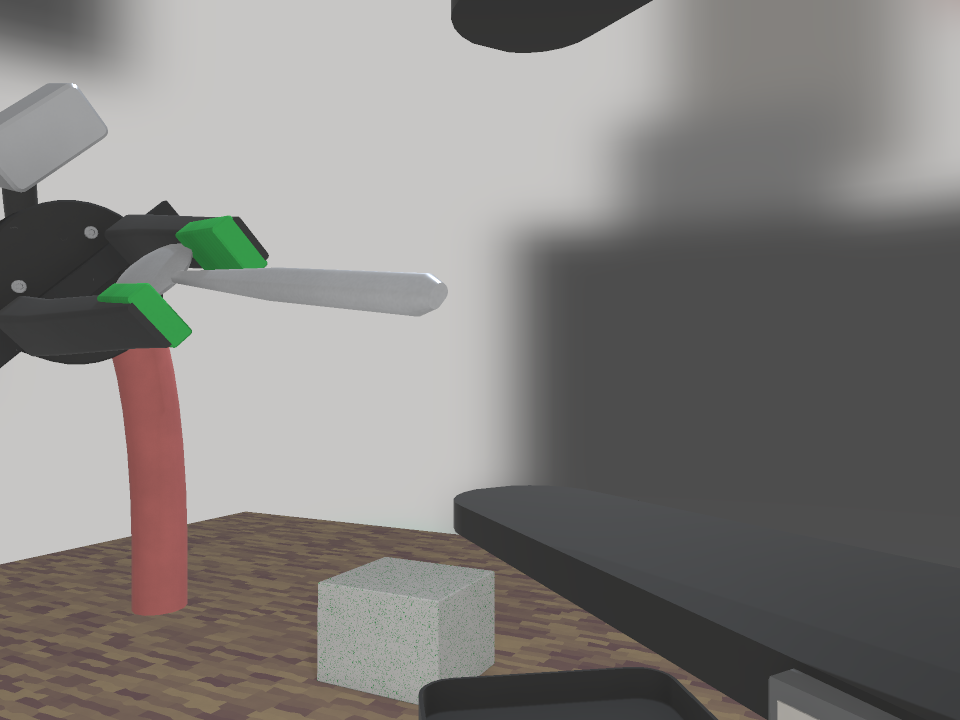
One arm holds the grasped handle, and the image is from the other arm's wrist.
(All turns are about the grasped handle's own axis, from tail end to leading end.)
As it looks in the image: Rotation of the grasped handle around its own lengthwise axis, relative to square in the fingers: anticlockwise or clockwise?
Anticlockwise
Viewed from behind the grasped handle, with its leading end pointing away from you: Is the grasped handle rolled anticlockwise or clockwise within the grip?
Clockwise
